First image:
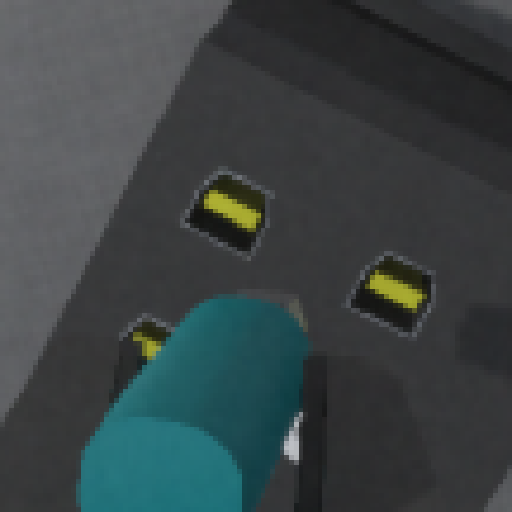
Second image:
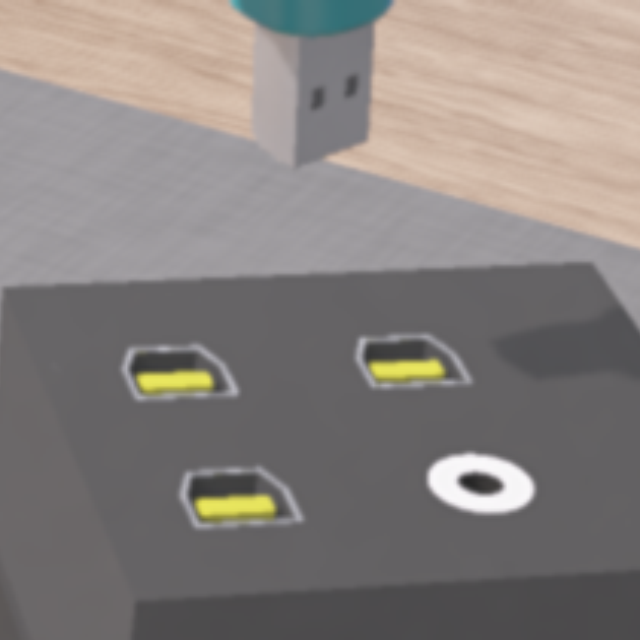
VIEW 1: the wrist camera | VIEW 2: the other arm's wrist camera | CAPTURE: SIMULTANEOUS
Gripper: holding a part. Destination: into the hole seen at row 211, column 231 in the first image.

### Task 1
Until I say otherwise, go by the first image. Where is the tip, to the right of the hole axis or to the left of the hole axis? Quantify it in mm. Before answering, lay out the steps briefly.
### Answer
Tip at (266, 323), hole at (231, 211)
Gap along the axis ≈ 22.4 mm
Pushed straight in, it lands at (285, 258)
Its miss has a component of 67.0 px to the right
Scale that way ≈ 8.51 px/mm
Offset = 67.0 / 8.51 = 7.9 mm
Answer: 7.9 mm right
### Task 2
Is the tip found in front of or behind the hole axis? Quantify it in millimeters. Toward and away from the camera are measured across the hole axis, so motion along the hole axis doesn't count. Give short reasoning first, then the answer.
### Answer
The first image: tip at (266, 323), hole at (231, 211)
The second image: tip at (304, 141), hole at (175, 372)
Let g be the gap along the axis, d the offset away from the first image's camera, and s the offset to the right in the first image
s ≈ 7.9 mm
In the first image it looks 9.1 mm out along the axis: 0.29 g + 0.95 d - 0.08 s = 9.1
In the second image it looks 19.8 mm out along the axis: 0.88 g - 0.44 d + 0.2 s = 19.8
Solving: g = 22.4 mm, d = 3.4 mm
Answer: 3.4 mm behind
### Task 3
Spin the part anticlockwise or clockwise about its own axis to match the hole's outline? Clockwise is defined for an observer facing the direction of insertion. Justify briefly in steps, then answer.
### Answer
Across its tip, its midline runs from (228, 319) to (305, 328)
Matched to the hole, that would run from (232, 305) to (301, 342)
So it's rolled about 23° anticlockwise
Answer: clockwise
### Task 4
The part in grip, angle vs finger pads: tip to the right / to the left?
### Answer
right
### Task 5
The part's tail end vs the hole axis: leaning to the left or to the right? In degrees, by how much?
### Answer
5° left
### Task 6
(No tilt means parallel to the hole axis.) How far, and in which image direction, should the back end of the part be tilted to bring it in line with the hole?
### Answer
5° to the right
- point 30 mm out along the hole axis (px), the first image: (192, 293)
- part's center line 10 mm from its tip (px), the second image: (308, 26)
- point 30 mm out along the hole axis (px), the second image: (212, 45)
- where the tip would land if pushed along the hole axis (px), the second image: (271, 380)
